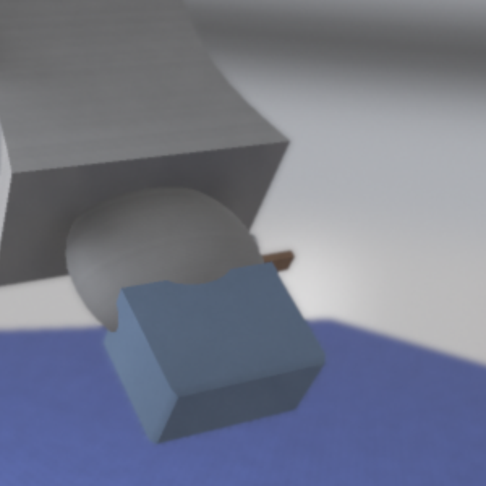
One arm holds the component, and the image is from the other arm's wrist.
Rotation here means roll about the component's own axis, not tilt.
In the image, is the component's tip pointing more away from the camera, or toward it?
toward
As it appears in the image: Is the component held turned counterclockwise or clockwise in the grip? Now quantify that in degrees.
counterclockwise, 20 deg
